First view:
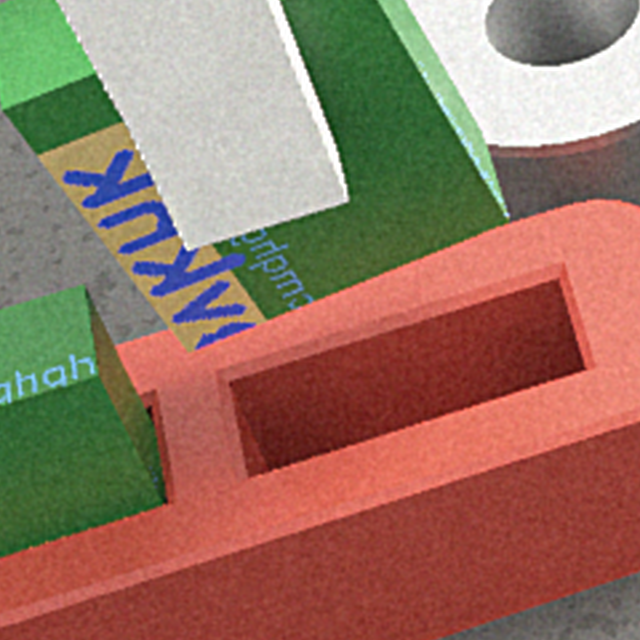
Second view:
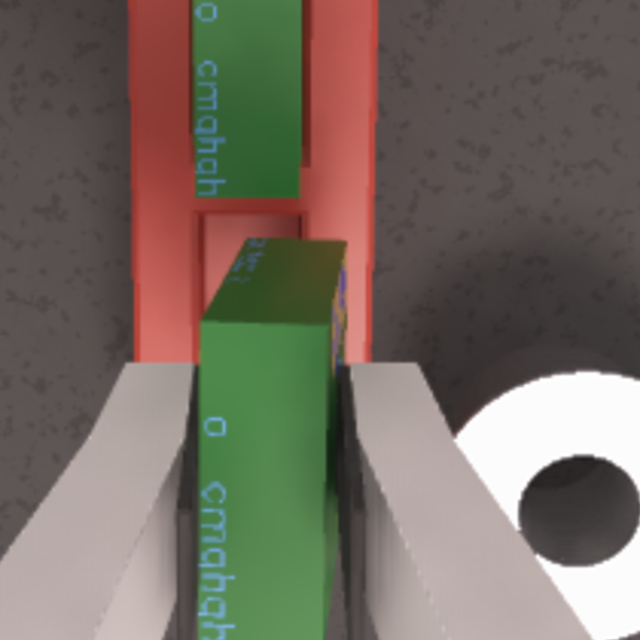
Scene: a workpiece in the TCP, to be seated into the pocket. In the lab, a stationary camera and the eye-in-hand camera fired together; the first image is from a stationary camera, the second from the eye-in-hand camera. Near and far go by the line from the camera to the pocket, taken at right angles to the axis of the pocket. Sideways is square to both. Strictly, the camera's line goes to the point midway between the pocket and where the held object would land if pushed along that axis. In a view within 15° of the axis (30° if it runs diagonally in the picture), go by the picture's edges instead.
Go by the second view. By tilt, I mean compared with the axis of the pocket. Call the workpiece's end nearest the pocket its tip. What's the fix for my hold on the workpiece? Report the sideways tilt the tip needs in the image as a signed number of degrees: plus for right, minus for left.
-5.6°
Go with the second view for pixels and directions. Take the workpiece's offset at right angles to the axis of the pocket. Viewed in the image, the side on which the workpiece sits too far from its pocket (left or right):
Right
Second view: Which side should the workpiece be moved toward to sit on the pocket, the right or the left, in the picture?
left
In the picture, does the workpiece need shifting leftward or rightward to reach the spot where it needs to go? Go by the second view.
It needs shifting leftward.
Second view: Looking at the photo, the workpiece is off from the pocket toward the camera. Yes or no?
Yes
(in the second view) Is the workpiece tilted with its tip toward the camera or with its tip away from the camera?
It's tilted 7.3° with its tip away from the camera.
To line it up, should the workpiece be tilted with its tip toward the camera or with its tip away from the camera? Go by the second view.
Tilt it 7.3° with its tip toward the camera.
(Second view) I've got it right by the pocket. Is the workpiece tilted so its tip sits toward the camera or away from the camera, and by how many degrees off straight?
Tip away from the camera, 7.3°
